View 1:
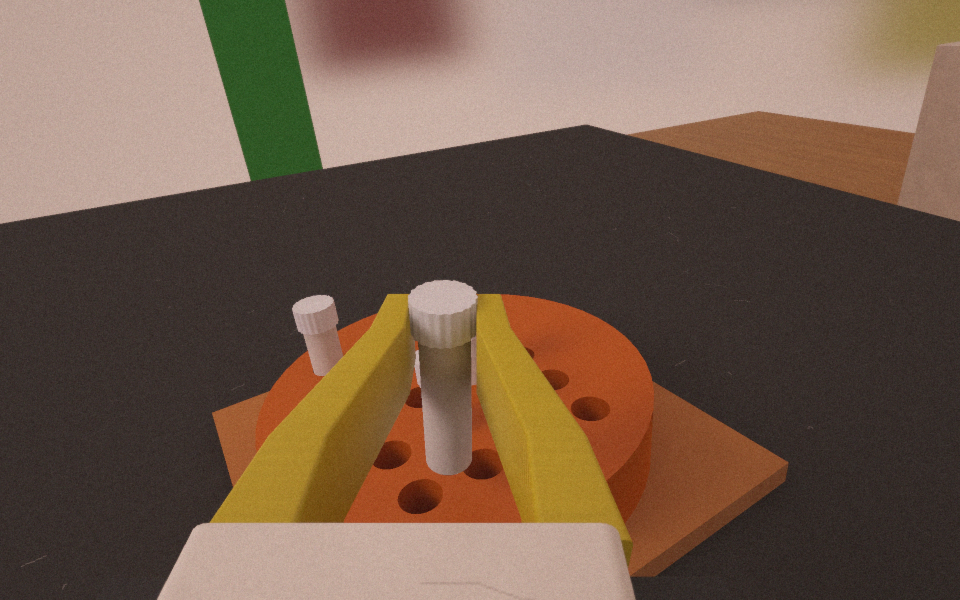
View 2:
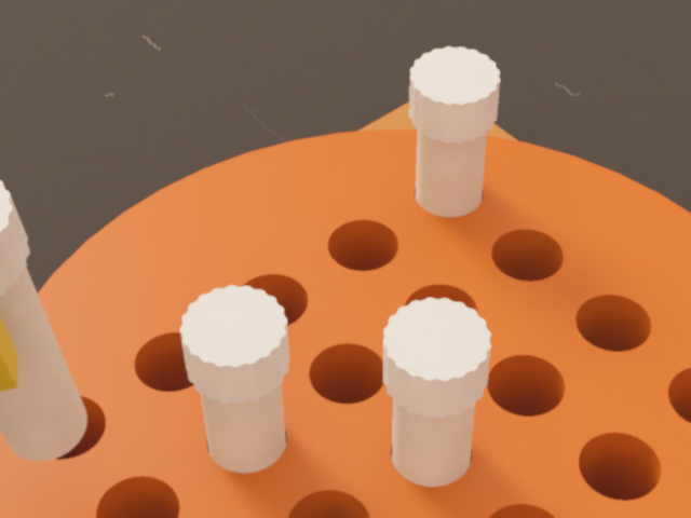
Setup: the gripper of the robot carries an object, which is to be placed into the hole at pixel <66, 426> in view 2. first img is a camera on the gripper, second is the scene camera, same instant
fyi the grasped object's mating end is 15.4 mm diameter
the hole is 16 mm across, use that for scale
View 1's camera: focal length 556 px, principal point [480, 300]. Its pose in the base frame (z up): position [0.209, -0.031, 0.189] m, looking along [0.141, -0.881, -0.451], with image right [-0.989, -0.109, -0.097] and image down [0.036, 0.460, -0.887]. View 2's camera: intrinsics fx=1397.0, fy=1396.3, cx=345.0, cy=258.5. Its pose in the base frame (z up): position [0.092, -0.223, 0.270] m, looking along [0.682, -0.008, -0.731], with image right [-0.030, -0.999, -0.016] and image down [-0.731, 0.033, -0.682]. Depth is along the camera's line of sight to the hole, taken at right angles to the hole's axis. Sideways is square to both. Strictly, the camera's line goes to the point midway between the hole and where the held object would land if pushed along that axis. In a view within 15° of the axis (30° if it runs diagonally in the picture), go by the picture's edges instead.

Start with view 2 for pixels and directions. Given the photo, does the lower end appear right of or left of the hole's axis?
left
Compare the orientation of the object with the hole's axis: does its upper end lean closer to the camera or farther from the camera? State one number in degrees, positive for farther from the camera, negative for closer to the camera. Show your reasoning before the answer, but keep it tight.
If it were straight, the object would be seen about 38° from end-on
It's seen about 34° from end-on
Its upper end leans 38 - 34 = 4° closer to the camera, so its lower end points farther from the camera
Answer: -4
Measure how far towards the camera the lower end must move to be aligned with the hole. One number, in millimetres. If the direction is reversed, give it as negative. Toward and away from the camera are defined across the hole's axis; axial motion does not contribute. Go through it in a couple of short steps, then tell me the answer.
View 2: lower end at [47, 427], hole at [66, 426]
View 1: lower end at [449, 459], hole at [420, 495]
Let g be the gap along the axis, d the offset away from view 2's camera, and s the offset to the right in view 2
s ≈ -3.4 mm
In view 2 it looks 0.9 mm out along the axis: 0.61 g + 0.79 d + 0.01 s = 0.9
In view 1 it looks 11.6 mm across the axis (right is positive): -1.0 d + 0.03 s = 11.6
Solving: g = 16.7 mm, d = -11.7 mm
Answer: -11.7
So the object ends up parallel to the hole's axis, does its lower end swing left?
yes
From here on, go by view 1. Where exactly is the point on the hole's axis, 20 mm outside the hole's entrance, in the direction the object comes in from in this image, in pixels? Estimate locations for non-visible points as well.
[411, 452]
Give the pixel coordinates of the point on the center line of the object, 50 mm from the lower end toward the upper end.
[444, 335]
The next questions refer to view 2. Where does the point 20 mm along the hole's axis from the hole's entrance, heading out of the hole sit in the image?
[49, 364]
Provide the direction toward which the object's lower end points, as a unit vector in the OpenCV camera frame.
[0.07, 0.60, 0.80]
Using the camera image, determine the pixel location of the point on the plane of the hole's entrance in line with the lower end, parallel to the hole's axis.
[61, 477]
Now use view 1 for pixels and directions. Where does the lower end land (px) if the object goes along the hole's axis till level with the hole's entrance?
[455, 495]
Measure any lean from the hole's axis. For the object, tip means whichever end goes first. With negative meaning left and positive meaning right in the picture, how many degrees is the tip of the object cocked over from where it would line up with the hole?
-5°
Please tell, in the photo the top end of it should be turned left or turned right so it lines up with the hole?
left
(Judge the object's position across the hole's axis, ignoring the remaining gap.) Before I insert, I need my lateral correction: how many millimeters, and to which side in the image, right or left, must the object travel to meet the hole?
11.8 mm, left
